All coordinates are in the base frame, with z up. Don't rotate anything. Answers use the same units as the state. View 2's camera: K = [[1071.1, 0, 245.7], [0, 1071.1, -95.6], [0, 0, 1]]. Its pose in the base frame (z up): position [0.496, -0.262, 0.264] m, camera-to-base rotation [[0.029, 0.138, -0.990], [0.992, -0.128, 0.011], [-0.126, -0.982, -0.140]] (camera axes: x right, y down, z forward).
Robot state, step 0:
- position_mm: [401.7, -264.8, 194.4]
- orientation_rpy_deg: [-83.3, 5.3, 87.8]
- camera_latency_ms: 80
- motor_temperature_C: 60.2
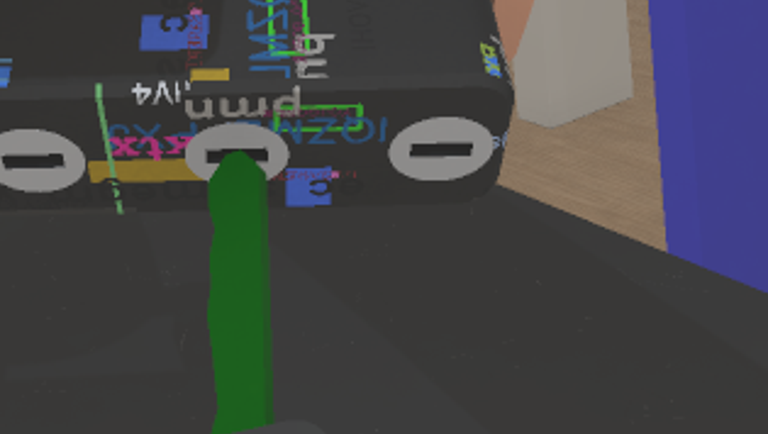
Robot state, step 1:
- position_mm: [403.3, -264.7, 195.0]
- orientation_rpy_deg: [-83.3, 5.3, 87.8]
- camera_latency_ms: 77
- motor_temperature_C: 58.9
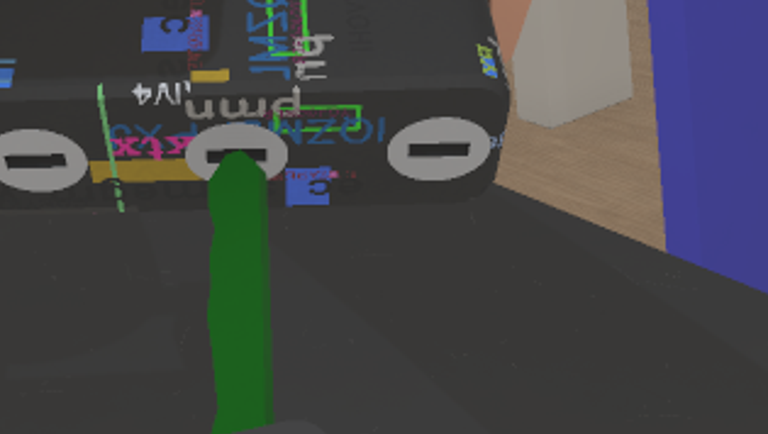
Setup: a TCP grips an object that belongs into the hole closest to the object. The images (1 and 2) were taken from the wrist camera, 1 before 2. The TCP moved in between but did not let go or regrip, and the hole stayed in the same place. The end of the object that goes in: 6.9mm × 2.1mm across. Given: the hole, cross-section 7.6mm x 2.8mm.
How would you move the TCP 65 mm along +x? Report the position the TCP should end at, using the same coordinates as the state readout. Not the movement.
[468.3, -264.7, 195.0]
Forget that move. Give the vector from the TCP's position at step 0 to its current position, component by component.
[1.6, 0.1, 0.6]
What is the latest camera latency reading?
77 ms
